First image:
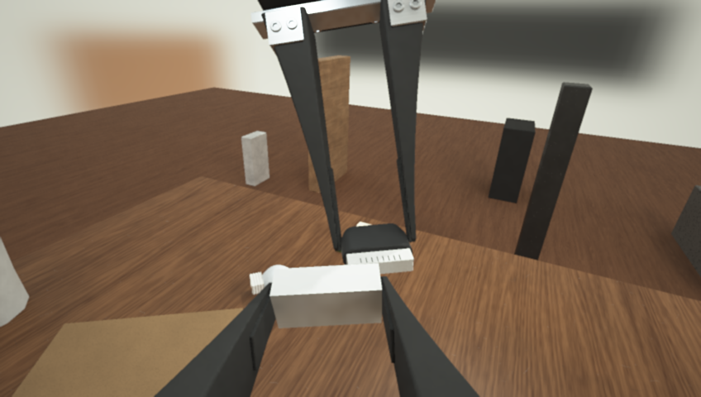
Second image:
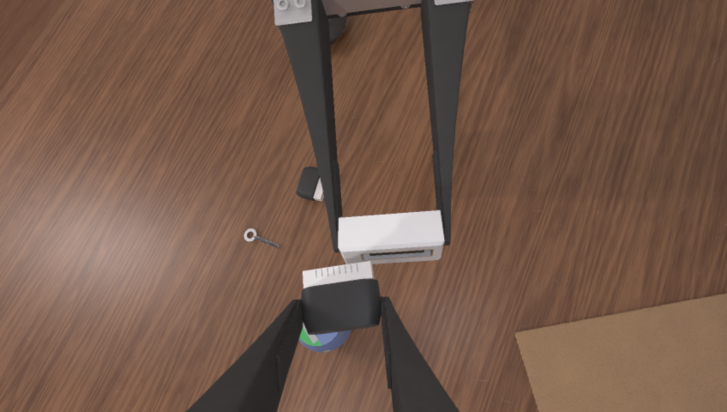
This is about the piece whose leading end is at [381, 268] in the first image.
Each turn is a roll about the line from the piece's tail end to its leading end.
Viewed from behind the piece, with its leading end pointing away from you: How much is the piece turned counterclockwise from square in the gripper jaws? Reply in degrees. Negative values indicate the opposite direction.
6.7
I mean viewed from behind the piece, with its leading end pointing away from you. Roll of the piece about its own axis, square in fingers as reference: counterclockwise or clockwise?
counterclockwise
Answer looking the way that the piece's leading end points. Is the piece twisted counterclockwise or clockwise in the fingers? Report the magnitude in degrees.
counterclockwise, 6.7°
